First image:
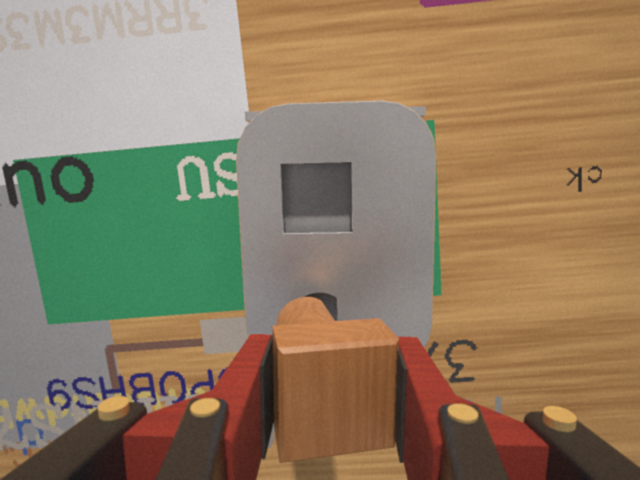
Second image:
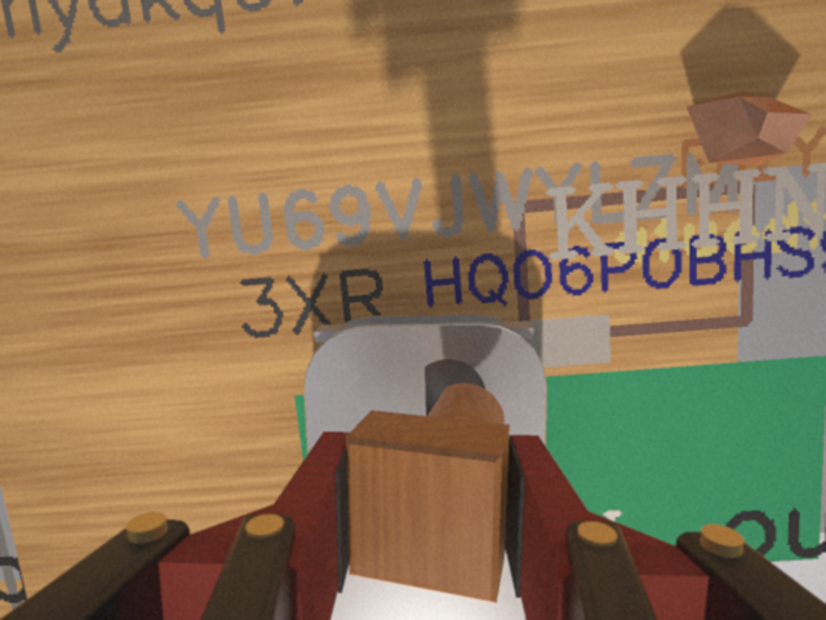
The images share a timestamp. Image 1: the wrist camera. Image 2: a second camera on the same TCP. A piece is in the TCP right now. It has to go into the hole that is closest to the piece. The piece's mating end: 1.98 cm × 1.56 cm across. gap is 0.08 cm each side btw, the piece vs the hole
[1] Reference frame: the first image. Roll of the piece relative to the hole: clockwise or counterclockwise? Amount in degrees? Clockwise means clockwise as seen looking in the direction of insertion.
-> 1.6° clockwise

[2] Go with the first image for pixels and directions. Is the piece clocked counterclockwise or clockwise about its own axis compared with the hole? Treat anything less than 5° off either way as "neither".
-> neither

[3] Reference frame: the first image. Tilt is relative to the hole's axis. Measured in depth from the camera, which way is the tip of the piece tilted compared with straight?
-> Away from the camera

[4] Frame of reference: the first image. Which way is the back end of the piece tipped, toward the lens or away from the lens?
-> Toward the lens

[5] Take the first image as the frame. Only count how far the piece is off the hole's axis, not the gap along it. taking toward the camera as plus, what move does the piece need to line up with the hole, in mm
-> -1.9 mm

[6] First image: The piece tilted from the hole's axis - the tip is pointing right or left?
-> Left

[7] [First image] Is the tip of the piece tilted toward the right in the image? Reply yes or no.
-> no

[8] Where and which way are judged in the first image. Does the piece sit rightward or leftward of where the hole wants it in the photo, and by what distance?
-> Leftward, 4.9 mm

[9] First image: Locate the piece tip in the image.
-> [305, 325]

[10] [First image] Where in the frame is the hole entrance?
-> [319, 320]

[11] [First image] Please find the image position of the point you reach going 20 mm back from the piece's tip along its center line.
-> [316, 349]

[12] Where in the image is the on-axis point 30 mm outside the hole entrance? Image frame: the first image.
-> [316, 357]

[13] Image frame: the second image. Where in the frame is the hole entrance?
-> [448, 395]

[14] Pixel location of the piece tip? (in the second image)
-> [466, 419]

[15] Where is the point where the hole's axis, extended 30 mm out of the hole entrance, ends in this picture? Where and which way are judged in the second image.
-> [451, 439]

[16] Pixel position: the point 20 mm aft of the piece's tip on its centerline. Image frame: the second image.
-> [451, 452]

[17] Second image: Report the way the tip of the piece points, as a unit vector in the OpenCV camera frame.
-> [0.27, -0.17, 0.95]

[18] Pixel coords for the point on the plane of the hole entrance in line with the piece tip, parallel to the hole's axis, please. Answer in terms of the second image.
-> [464, 404]

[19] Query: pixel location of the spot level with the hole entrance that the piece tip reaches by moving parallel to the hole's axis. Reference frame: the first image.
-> [307, 313]

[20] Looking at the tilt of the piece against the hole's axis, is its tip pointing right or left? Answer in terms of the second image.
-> Right

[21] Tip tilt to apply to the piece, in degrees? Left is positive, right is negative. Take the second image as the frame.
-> +13.4°
